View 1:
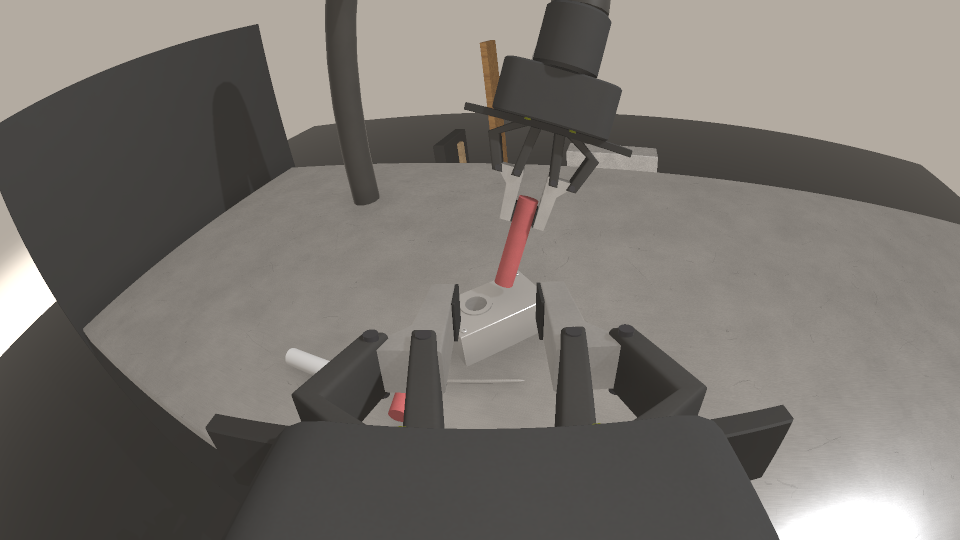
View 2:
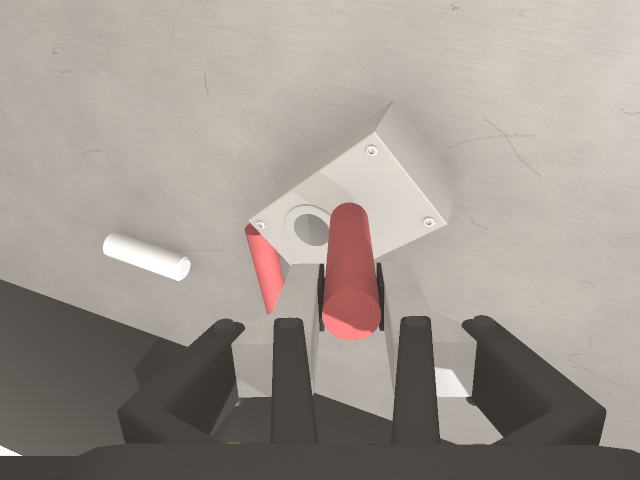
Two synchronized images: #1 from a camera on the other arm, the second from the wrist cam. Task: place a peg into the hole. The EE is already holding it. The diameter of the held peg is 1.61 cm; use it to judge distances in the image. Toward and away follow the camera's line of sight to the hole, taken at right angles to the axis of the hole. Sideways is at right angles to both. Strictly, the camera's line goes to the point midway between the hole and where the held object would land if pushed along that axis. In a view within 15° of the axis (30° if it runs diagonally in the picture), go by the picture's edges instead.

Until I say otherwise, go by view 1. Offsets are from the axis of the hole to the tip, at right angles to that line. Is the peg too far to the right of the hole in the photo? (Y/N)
Y
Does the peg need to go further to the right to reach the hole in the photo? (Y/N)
N
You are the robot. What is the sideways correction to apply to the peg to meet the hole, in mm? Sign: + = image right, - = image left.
-25.5 mm
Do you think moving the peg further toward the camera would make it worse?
No
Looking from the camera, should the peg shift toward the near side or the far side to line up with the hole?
Near side
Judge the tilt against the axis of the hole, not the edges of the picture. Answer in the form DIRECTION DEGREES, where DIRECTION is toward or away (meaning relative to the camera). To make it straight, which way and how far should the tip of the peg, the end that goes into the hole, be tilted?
away 10.8
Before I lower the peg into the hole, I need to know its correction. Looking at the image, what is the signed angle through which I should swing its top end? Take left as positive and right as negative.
20.8°
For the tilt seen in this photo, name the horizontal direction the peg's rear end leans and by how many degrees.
Right, 20.8°
